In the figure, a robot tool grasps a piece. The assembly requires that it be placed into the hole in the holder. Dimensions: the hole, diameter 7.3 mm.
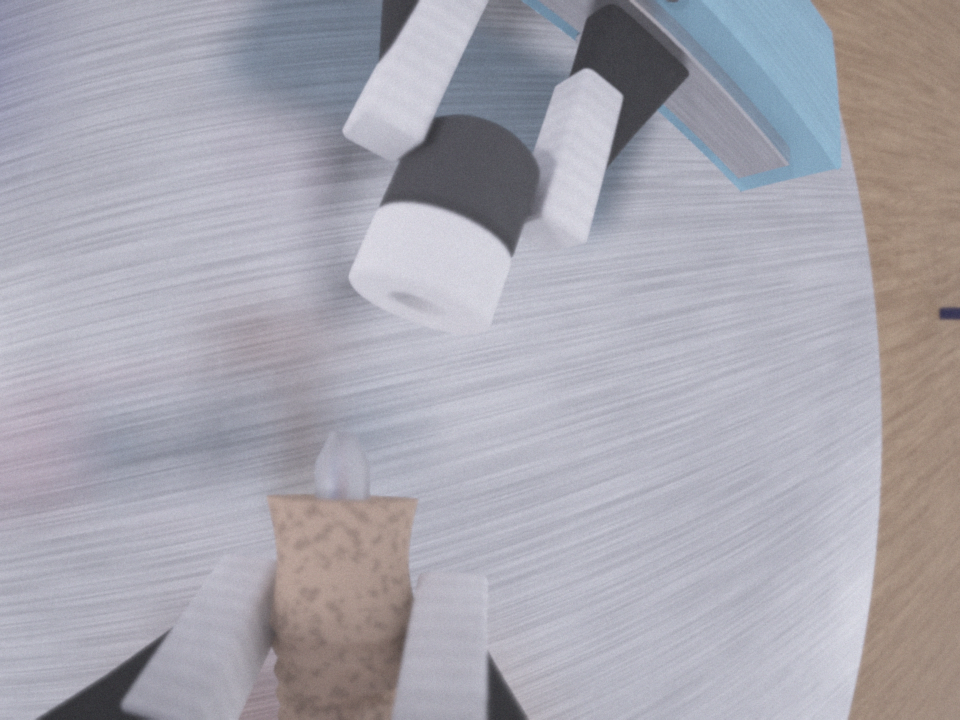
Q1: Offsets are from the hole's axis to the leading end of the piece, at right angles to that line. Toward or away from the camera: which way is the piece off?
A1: Away from the camera
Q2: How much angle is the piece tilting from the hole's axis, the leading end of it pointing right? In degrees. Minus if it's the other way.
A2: -18
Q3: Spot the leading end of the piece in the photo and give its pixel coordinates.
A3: (343, 432)
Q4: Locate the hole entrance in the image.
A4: (417, 306)
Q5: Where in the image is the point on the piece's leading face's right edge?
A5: (355, 433)
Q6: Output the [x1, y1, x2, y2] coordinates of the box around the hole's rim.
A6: [389, 293, 445, 318]
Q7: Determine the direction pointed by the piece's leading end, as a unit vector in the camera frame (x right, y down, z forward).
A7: [-0.01, -0.98, 0.20]
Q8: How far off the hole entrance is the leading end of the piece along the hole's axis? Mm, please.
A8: 17 mm
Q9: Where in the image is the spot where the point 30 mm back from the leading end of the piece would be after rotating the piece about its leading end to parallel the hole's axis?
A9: (272, 651)
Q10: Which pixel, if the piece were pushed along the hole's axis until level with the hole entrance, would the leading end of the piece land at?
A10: (391, 302)
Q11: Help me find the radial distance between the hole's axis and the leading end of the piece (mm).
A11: 4 mm
